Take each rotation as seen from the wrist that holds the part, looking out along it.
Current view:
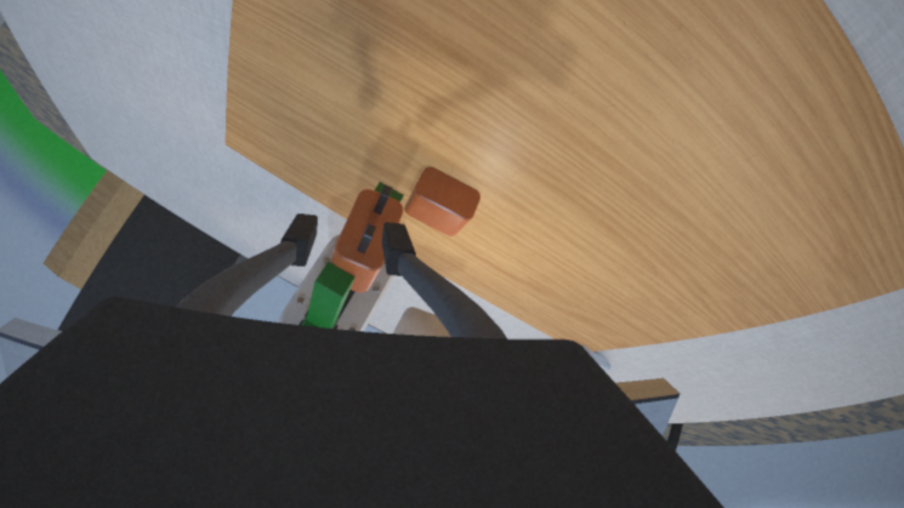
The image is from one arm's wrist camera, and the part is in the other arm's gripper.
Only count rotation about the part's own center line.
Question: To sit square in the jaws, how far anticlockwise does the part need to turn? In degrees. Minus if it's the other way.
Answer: 8
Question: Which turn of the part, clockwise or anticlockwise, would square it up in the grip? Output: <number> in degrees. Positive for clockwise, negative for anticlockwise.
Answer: -8
